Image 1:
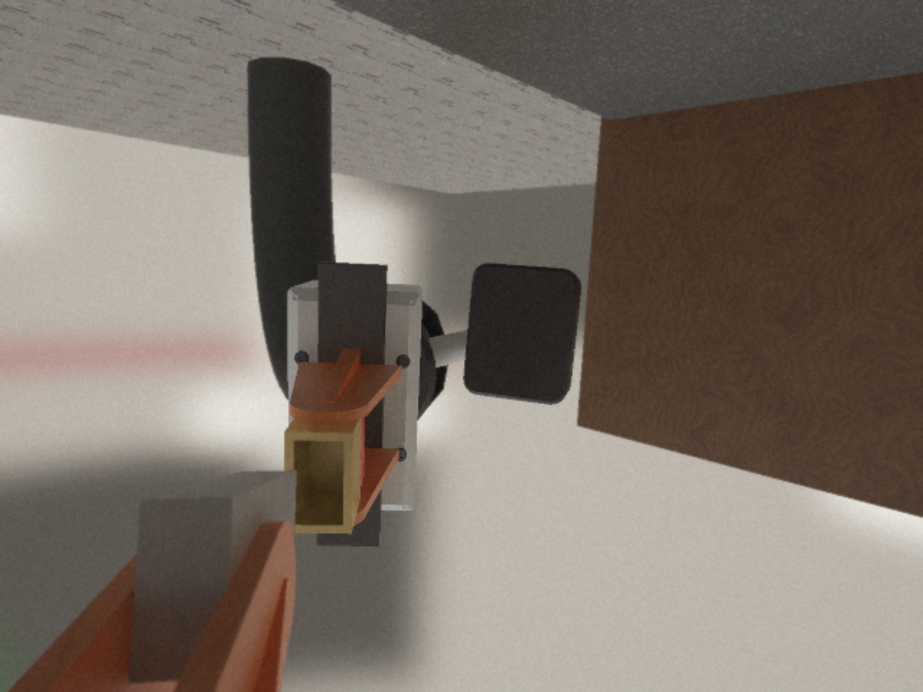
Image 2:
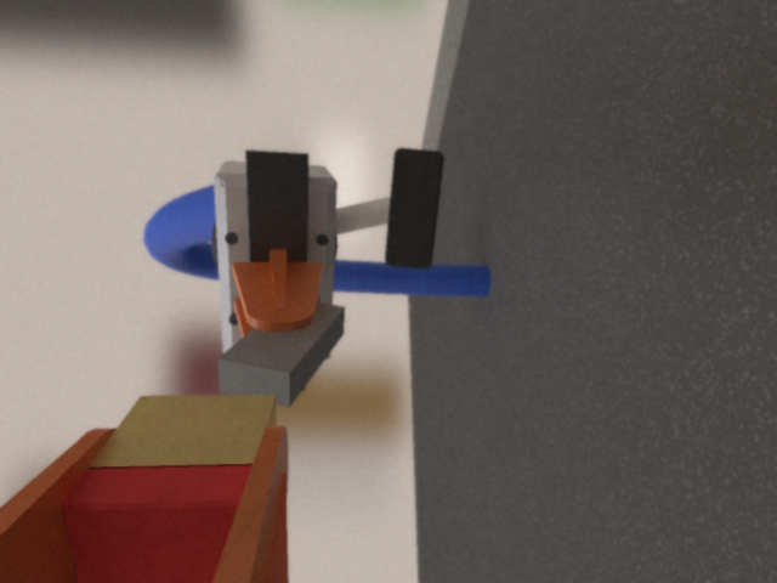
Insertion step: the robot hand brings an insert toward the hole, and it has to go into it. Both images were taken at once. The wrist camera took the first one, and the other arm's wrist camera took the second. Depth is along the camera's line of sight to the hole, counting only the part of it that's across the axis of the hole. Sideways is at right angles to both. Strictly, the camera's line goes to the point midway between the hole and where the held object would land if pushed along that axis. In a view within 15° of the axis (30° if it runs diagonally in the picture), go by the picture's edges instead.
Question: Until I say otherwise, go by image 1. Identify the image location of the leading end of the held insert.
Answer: [267, 524]
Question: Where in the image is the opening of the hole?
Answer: [318, 483]
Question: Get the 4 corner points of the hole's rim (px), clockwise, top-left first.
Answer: [293, 440], [344, 441], [342, 525], [293, 525]
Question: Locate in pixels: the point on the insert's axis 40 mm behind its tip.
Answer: [194, 578]
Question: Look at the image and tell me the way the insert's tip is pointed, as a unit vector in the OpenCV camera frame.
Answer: [-0.11, 0.14, 0.98]
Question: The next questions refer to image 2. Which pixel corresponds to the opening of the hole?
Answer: [212, 429]
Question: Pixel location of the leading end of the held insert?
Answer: [253, 383]
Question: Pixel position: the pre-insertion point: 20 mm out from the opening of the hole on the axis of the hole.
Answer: [233, 379]
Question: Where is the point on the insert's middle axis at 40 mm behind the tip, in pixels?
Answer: [312, 320]
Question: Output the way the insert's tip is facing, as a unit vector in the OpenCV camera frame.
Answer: [-0.23, 0.35, -0.91]
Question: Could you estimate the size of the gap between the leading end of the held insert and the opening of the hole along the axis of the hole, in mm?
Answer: 26.5 mm
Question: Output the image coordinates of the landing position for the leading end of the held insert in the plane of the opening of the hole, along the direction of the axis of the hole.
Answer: [230, 449]
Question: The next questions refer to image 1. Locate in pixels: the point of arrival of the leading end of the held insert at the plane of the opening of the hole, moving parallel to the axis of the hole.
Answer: [297, 469]
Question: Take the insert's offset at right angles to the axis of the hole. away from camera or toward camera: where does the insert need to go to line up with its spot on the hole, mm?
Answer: away from camera, 1.1 mm
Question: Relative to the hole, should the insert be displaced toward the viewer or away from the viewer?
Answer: Away from the viewer
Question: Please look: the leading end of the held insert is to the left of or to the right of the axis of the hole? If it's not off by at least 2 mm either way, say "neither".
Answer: Left
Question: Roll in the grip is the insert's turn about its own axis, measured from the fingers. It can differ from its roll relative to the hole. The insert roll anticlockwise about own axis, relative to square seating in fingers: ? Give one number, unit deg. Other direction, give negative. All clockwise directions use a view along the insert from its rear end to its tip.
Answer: +0.2
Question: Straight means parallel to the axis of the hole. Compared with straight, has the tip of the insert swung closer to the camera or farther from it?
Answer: farther
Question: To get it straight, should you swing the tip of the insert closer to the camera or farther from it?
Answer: closer
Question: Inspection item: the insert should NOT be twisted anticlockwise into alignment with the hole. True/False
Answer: True
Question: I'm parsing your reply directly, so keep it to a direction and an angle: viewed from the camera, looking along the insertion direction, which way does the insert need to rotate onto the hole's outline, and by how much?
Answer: clockwise 2.0°
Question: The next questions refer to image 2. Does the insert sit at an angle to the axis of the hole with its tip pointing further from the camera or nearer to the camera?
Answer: Further
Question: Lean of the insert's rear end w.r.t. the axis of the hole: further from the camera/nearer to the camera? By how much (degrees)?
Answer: Nearer, 8.9°
